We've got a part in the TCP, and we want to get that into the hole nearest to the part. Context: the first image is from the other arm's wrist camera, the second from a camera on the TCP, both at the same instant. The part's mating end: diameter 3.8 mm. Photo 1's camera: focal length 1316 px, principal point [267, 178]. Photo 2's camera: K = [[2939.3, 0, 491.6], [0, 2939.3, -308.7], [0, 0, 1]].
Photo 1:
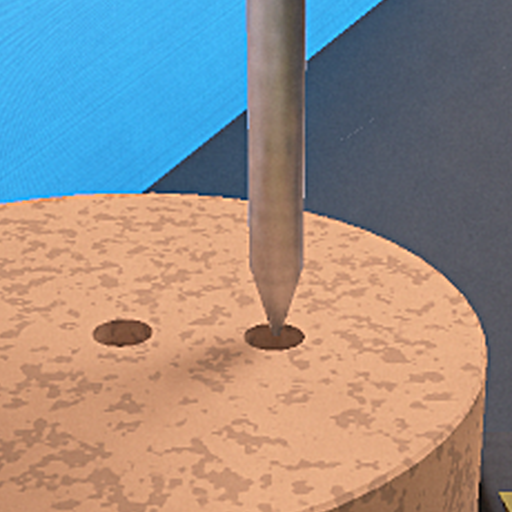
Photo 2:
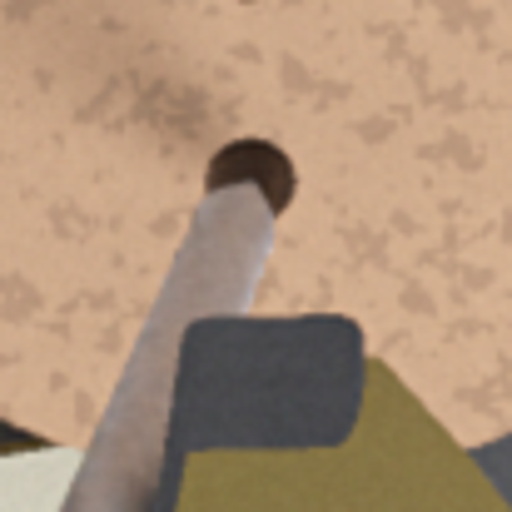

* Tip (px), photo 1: [276, 334]
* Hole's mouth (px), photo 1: [274, 336]
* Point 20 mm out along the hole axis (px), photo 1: [275, 64]
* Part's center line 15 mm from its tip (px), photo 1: [276, 141]
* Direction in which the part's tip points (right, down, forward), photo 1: [0.00, 0.90, 0.43]
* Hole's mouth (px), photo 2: [250, 182]
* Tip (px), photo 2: [250, 186]
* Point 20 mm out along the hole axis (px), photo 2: [229, 344]
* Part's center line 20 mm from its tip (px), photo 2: [183, 349]
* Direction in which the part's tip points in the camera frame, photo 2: [0.05, -0.16, 0.99]
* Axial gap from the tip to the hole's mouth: 0.2 mm
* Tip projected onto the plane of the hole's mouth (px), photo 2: [250, 185]
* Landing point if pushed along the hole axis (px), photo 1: [276, 336]
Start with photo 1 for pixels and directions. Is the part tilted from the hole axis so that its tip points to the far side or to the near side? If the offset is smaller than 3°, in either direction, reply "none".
Far side
